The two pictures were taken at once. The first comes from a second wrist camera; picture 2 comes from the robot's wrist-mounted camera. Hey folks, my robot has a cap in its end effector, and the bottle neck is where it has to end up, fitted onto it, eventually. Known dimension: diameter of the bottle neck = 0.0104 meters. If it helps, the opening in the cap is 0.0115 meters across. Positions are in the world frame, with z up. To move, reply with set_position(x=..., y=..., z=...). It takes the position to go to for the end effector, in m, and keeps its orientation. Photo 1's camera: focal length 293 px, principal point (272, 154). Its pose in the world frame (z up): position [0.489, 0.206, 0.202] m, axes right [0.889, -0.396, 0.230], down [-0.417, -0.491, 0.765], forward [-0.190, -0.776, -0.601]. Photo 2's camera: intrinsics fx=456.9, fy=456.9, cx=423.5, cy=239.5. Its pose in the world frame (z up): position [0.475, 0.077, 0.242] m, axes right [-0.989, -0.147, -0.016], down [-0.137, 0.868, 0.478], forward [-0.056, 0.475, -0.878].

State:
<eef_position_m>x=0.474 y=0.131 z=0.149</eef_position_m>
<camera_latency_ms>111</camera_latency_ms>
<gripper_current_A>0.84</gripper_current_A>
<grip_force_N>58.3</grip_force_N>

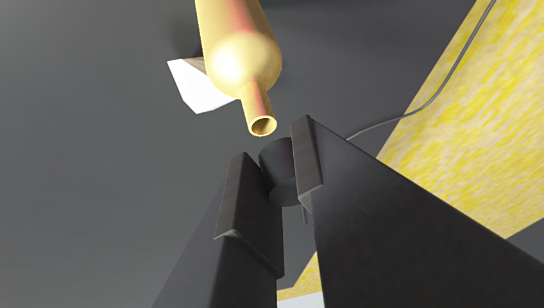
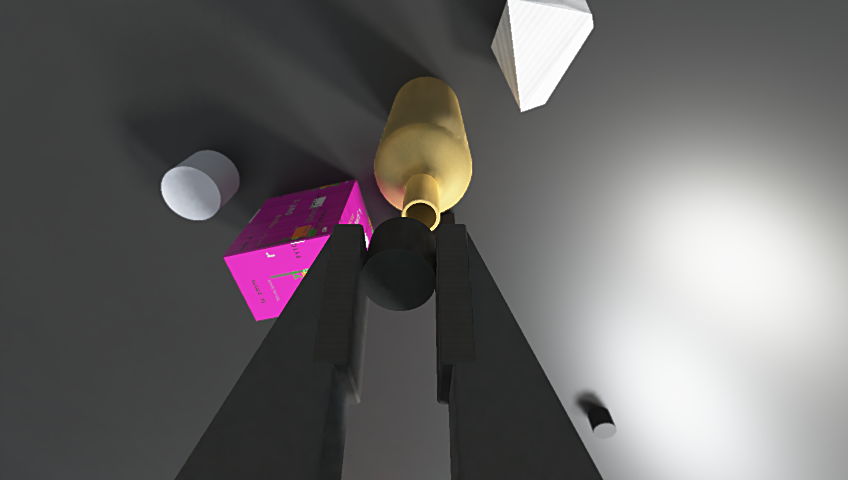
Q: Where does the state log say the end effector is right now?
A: x=0.474 y=0.131 z=0.149

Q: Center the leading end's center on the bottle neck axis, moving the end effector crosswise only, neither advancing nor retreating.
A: set_position(x=0.470, y=0.130, z=0.149)

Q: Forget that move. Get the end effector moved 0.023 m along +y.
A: set_position(x=0.474, y=0.154, z=0.149)
